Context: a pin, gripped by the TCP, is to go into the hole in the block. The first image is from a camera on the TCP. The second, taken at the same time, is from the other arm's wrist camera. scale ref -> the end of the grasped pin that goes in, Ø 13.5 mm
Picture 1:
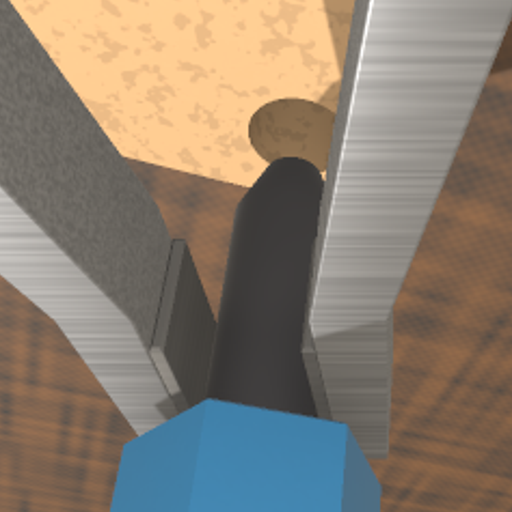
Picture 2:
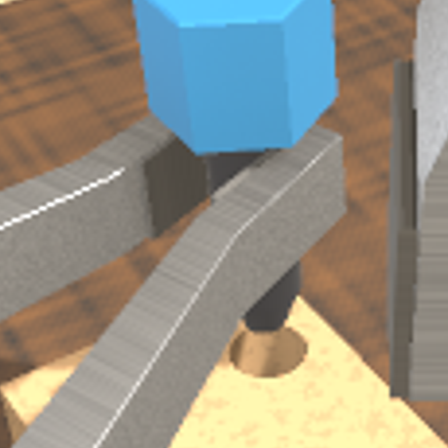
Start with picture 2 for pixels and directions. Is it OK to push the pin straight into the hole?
Yes. It's lined up and straight, so slide it straight in.
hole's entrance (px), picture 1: (299, 137)
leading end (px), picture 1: (294, 177)
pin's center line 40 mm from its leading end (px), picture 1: (261, 437)
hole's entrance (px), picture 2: (268, 350)
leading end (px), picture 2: (265, 318)
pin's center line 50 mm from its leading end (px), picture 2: (239, 66)
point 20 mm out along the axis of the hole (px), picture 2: (259, 261)
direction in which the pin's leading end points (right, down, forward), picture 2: [0.04, 0.73, 0.68]
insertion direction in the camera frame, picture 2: [0.04, 0.73, 0.68]
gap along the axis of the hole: 7.4 mm
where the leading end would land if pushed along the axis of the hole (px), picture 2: (268, 350)
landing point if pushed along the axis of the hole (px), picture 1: (299, 138)
